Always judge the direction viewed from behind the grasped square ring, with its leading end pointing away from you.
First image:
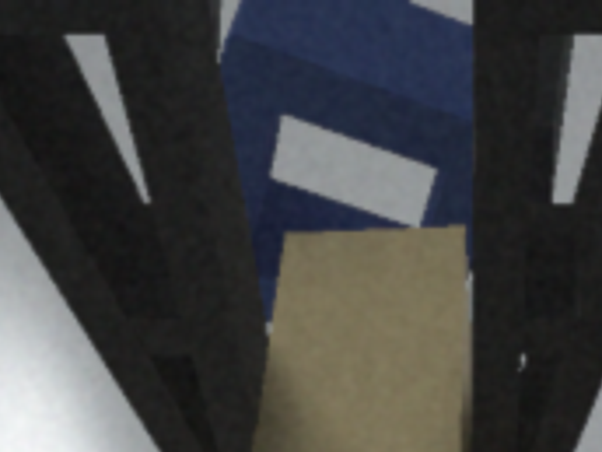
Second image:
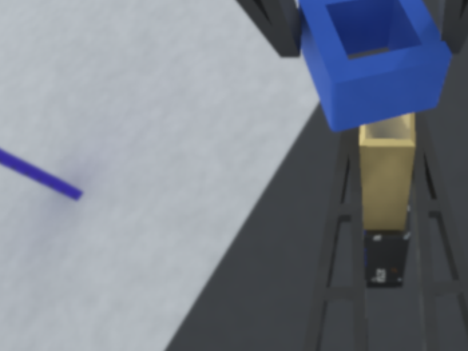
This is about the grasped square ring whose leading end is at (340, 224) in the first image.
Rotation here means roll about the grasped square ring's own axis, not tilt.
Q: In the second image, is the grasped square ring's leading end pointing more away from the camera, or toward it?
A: Away
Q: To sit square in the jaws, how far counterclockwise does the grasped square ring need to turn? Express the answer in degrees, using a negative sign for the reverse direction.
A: -20
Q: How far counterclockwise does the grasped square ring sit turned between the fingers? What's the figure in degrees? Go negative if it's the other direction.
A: 20
